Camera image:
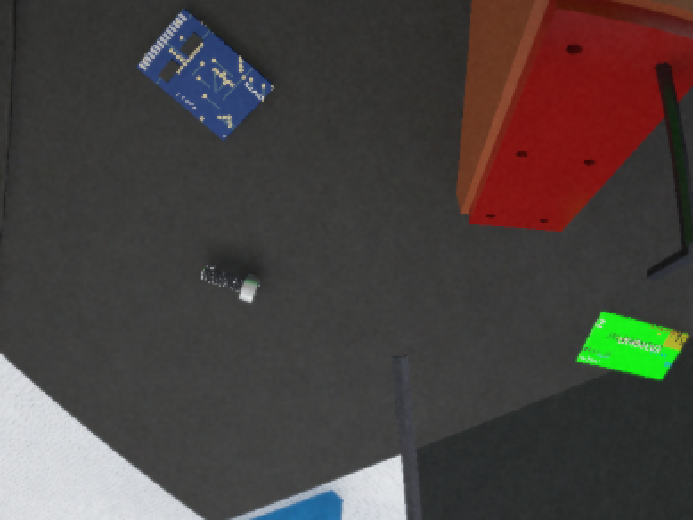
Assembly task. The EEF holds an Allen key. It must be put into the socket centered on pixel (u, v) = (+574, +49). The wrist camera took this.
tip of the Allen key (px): [399, 356]
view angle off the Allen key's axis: 84°
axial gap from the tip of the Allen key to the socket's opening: 63 mm
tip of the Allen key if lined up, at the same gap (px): [596, 354]
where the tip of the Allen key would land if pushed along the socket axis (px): [407, 73]

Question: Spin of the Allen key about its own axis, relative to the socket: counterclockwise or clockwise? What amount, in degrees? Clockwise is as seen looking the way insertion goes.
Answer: Unclear from this view: somewhere between 14° clockwise and 28° counterclockwise. A closer look or another angle would help.

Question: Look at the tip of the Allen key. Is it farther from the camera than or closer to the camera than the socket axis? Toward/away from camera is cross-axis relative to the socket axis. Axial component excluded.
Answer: farther

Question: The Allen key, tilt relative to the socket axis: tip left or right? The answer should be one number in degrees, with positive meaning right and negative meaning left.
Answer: -6

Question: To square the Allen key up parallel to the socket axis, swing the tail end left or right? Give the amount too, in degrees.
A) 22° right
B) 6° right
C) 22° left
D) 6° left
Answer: D

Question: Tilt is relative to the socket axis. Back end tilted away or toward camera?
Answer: away
